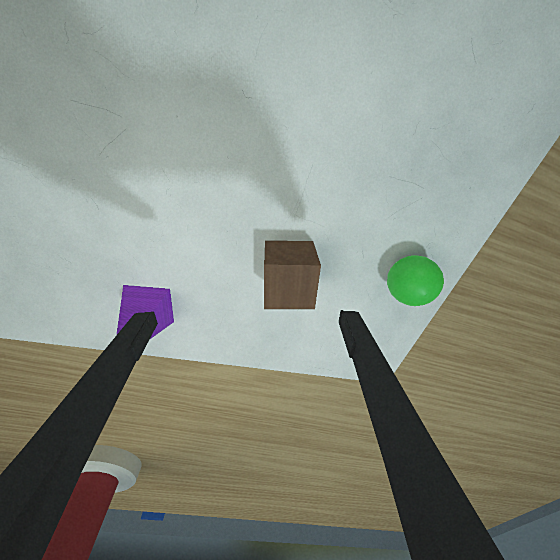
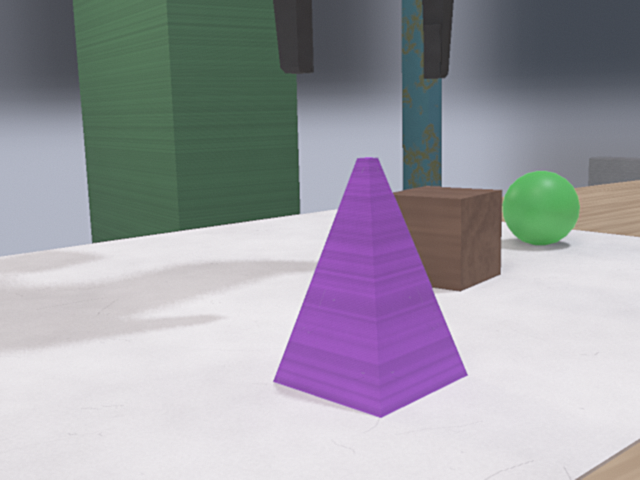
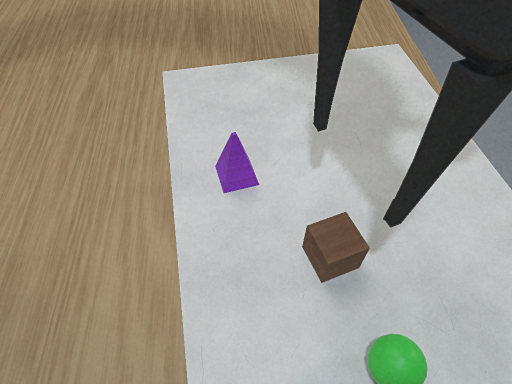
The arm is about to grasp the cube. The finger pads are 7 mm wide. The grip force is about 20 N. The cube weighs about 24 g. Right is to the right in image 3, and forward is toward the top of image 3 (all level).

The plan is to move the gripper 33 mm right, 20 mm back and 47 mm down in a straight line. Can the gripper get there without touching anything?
Yes.
